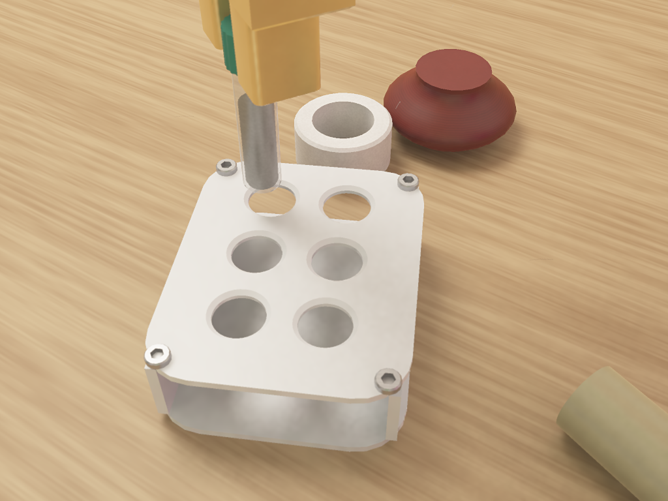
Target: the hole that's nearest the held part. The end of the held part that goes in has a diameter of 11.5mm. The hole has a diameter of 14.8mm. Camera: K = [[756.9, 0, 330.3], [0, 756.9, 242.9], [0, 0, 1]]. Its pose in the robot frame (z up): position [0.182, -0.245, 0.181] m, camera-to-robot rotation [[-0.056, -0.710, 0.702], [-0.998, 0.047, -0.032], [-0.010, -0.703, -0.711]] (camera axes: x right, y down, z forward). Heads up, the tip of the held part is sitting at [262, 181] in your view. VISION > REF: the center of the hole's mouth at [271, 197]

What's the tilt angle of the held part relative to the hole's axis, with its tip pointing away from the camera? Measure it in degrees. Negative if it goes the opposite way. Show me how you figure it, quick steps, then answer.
Tip at [262, 181]
20 mm back along its center line: [258, 127]
If it were straight, that would be at [257, 127]
The difference has a component of 0.6 px toward the camera
At about 2.15 px/mm, that's 0.6 / 2.15 = 0.3 mm
Its upper end leans asin(0.3 / 20) = 1° that way, so its tip points away from the camera
Final answer: 1
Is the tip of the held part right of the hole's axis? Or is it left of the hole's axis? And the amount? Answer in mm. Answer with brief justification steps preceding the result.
Tip at [262, 181], hole at [271, 197]
Gap along the axis ≈ 9.0 mm
Pushed straight in, it lands at [264, 204]
Its miss has a component of 7.9 px left
Scale that way ≈ 3.26 px/mm
Offset = 7.9 / 3.26 = 2.4 mm
Final answer: Left, 2.4 mm
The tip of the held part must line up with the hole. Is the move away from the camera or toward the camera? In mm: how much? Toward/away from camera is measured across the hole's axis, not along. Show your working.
Tip at [262, 181], hole at [271, 197]
Gap along the axis ≈ 9.0 mm
Pushed straight in, it lands at [264, 204]
Its miss has a component of 6.1 px toward the camera
Scale that way ≈ 2.17 px/mm
Offset = 6.1 / 2.17 = 2.8 mm
Final answer: Away, 2.8 mm
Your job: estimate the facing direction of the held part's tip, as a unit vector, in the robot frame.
[0.01, 0.01, -1.00]
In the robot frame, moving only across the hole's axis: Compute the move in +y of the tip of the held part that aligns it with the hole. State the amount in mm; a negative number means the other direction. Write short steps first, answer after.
Move right ≈ 2.4 mm, along [0.06, -1.00, 0.00]
Move away from the camera ≈ 2.8 mm, along [1.00, 0.06, 0.00]
y: 2.4 × -1.0 + 2.8 × 0.06 = -2.2 mm
Final answer: -2.2
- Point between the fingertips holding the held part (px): [258, 56]
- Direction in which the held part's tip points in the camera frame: [0.00, 0.69, 0.72]
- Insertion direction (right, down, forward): [0.01, 0.70, 0.71]
